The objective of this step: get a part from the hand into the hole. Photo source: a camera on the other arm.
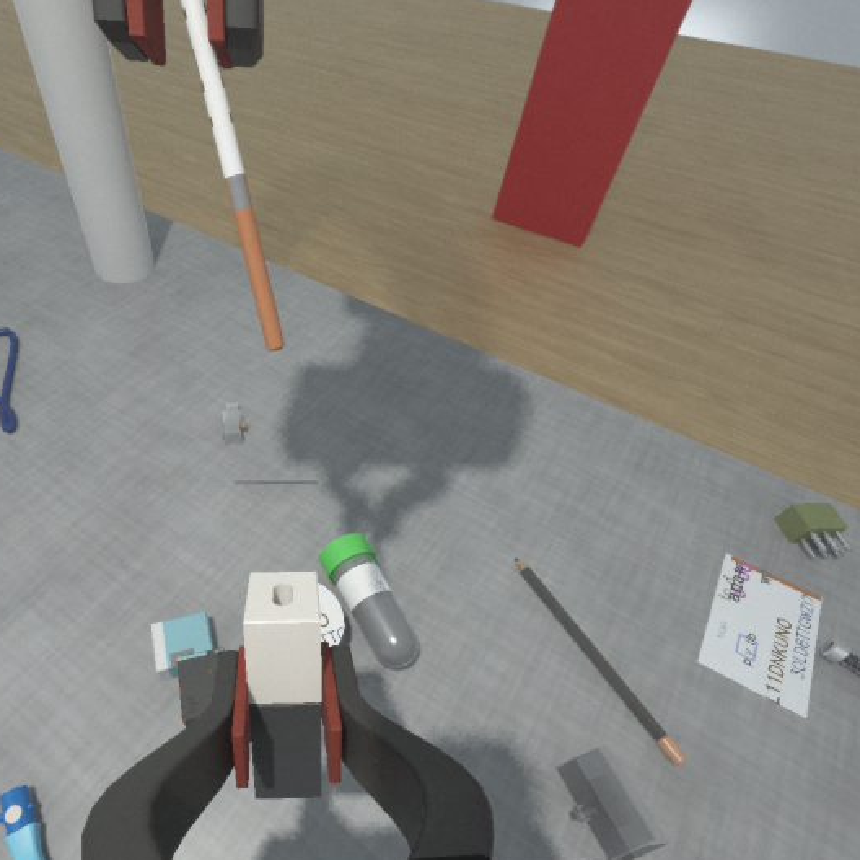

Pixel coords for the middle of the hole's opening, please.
(282, 594)

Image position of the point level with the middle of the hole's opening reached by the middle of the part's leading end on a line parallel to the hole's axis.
(284, 589)

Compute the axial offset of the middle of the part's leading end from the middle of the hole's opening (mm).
53 mm

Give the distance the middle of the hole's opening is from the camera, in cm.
12.3 cm

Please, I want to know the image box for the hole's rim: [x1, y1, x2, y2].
[272, 583, 293, 605]

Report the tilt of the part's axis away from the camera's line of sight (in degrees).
84°

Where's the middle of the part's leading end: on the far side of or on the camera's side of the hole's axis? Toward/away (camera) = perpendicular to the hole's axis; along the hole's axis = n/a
far side

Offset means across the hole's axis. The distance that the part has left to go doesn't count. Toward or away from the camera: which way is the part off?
Away from the camera

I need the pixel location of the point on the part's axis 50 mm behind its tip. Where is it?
(197, 23)

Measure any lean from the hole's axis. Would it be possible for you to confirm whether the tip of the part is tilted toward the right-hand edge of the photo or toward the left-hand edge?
It is tilted toward the right-hand edge.

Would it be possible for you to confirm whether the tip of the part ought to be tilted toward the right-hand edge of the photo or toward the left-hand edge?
It ought to be tilted toward the left-hand edge.

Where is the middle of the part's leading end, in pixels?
(276, 348)
